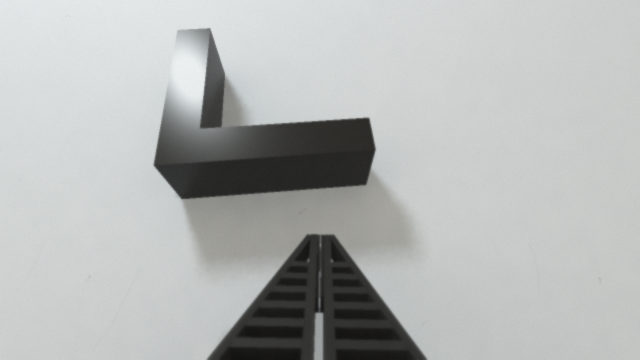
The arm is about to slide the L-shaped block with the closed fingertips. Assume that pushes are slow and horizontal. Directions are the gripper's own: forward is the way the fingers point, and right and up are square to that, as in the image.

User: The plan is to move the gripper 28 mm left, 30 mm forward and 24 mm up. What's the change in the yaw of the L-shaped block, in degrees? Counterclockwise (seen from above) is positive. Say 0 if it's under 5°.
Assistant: 0

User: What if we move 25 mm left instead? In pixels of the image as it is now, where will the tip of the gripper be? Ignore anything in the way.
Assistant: [253, 240]

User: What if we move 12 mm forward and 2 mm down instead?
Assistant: [320, 228]

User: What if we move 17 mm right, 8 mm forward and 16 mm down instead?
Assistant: [362, 264]
